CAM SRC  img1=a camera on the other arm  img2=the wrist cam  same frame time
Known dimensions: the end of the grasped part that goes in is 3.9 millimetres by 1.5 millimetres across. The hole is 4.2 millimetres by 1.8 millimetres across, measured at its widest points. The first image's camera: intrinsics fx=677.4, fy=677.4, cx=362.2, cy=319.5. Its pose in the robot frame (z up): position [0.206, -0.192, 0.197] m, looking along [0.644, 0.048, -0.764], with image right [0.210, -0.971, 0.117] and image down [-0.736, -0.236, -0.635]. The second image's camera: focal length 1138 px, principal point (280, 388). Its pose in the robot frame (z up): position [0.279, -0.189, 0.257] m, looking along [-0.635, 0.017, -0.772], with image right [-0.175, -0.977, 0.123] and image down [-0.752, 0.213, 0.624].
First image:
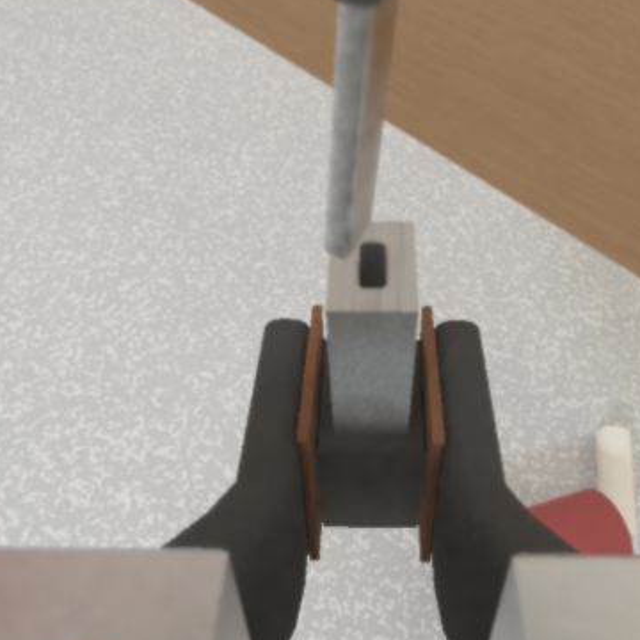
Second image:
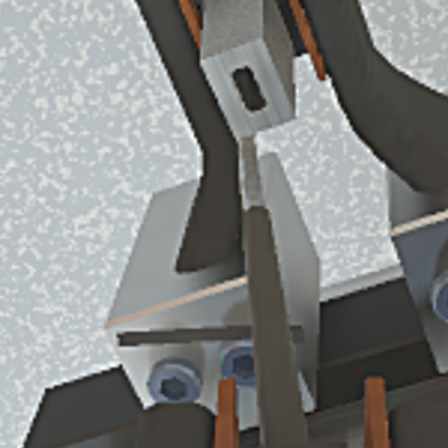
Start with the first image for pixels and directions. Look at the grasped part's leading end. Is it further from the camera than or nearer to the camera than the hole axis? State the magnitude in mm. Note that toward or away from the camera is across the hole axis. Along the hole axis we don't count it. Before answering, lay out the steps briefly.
The first image: leading end at (347, 236), hole at (372, 263)
The second image: leading end at (246, 156), hole at (248, 90)
Let g be the gap along the axis, d the offset away from the first image's camera, and s the offset to the right in the first image
s ≈ -1.5 mm
In the first image it looks 1.5 mm out along the axis: 0.7 g + 0.72 d + 0.02 s = 1.5
In the second image it looks 5.4 mm out along the axis: 0.46 g - 0.81 d - 0.37 s = 5.4
Solving: g = 5.3 mm, d = -3.0 mm
Answer: 3.0 mm nearer
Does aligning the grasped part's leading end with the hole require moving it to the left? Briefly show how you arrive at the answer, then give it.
Leading end at (347, 236), hole at (372, 263)
Gap along the axis ≈ 5.3 mm
Pushed straight in, it lands at (349, 298)
Its miss has a component of 23.0 px to the left
Scale that way ≈ 15.84 px/mm
Offset = 23.0 / 15.84 = 1.5 mm
Answer: no
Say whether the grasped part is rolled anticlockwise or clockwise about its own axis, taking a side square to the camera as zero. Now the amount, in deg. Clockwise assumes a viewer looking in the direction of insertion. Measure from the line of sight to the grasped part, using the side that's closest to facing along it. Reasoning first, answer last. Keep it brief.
Across its leading end, its midline runs from (335, 232) to (360, 240)
Square to the camera, that would run from (334, 235) to (361, 237)
So it's rolled about 19° clockwise
Answer: 19° clockwise
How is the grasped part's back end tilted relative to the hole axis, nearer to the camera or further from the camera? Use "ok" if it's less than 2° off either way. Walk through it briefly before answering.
Leading end at (347, 236)
10 mm back along its center line: (364, 66)
If it were straight, that would be at (343, 71)
The difference has a component of 5.7 px further from the camera
At about 11.99 px/mm, that's 5.7 / 11.99 = 0.5 mm
Its back end leans asin(0.5 / 10) = 3° that way, so its leading end points nearer to the camera
Answer: further
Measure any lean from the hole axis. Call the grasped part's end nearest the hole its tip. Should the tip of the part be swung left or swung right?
It should be swung right.
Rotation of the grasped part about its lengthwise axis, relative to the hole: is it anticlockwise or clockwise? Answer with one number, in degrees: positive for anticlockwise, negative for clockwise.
-21
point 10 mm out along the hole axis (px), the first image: (373, 131)
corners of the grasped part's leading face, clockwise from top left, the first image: (348, 213), (372, 220), (346, 261), (321, 253)
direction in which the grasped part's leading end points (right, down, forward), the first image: [-0.09, 0.67, 0.74]
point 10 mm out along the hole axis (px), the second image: (247, 150)
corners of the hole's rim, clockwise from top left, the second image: (229, 73), (249, 65), (267, 107), (248, 114)
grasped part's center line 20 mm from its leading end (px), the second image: (263, 282)
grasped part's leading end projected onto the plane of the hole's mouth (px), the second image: (247, 125)
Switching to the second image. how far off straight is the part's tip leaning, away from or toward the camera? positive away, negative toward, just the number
+5°
